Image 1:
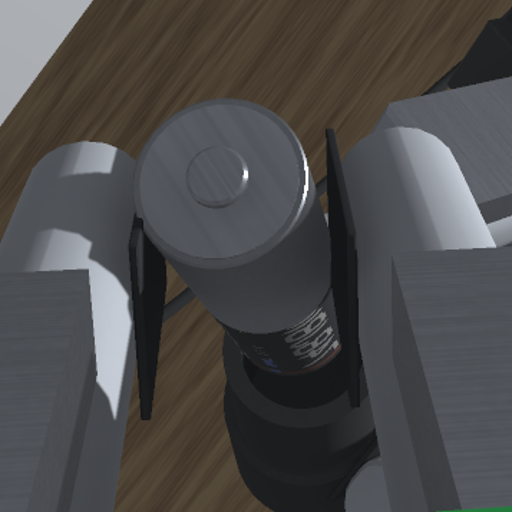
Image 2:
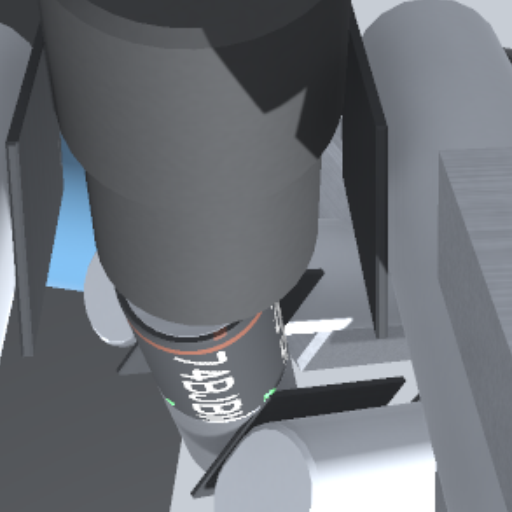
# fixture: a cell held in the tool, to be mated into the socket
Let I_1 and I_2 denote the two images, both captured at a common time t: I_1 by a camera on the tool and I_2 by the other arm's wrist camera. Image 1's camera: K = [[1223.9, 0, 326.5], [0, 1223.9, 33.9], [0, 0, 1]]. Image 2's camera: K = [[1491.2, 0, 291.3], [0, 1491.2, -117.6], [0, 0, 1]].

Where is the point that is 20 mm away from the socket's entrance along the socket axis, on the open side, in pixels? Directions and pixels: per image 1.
(297, 281)
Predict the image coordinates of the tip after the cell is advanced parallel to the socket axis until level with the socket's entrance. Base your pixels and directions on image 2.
(187, 222)
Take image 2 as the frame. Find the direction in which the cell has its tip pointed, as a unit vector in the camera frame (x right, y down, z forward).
[-0.07, -0.58, -0.82]
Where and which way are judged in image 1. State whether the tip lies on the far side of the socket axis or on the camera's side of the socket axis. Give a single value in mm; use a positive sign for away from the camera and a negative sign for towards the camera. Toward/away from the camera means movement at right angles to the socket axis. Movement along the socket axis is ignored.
+1.4
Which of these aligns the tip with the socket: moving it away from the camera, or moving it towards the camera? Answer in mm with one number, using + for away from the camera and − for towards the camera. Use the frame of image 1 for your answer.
-1.4
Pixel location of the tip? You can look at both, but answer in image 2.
(190, 266)
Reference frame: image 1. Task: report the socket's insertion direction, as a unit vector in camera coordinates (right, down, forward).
[0.01, 0.57, 0.82]
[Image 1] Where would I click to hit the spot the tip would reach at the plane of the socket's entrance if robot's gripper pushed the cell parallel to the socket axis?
(294, 336)
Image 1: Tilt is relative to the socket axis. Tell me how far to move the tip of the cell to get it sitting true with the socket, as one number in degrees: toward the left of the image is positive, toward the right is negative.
5°
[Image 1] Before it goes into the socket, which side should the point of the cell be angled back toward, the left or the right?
It should be angled back toward the left.
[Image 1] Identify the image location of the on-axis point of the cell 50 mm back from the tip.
(218, 179)
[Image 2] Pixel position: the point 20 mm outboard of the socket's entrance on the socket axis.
(211, 334)
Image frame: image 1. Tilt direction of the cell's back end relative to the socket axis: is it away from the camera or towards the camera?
Towards
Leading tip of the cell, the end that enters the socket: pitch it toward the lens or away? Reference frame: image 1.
Toward the lens
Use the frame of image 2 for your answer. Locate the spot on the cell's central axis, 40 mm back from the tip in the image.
(234, 396)
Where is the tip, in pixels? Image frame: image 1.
(292, 314)
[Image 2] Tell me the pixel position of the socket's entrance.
(206, 223)
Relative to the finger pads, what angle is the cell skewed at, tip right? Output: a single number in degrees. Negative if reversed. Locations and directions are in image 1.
+7
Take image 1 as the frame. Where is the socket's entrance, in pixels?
(302, 347)
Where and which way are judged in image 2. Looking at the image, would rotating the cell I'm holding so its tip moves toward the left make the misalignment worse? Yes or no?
Yes
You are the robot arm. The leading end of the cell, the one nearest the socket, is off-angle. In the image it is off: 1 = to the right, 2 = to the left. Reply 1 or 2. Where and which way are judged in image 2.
2
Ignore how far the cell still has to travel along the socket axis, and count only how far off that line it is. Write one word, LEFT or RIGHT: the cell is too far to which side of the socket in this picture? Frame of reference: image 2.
LEFT
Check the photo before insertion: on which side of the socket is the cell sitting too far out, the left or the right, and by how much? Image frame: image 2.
The left, 1.6 mm
